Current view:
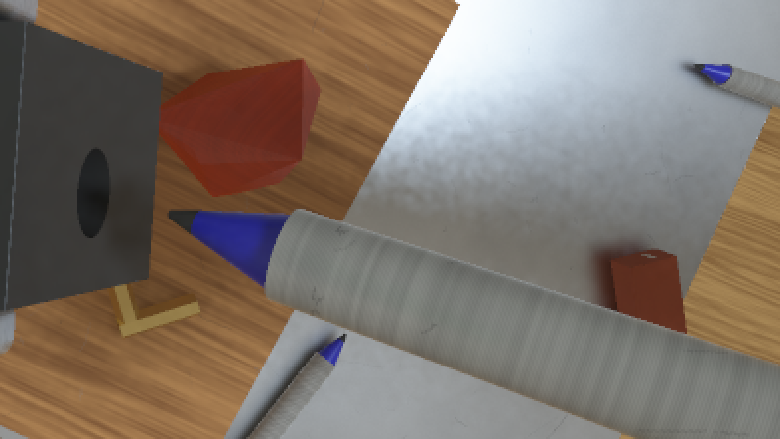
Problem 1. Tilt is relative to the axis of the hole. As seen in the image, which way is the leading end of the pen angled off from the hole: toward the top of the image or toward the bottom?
top
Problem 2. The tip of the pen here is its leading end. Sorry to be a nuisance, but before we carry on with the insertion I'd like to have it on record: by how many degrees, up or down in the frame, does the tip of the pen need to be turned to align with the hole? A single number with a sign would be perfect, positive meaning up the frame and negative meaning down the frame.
-14°
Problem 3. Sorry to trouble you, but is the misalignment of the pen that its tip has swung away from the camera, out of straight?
Yes
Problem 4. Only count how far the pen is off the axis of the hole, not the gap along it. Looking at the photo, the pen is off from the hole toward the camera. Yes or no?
Yes
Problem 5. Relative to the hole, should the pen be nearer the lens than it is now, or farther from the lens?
Farther
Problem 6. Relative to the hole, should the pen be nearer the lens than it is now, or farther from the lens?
Farther
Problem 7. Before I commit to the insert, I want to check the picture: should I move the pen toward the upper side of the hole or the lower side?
Move it toward the upper side in the picture.
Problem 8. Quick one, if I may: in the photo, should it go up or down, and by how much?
Up, 1.6 mm
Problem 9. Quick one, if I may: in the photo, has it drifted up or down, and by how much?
Down, 1.6 mm
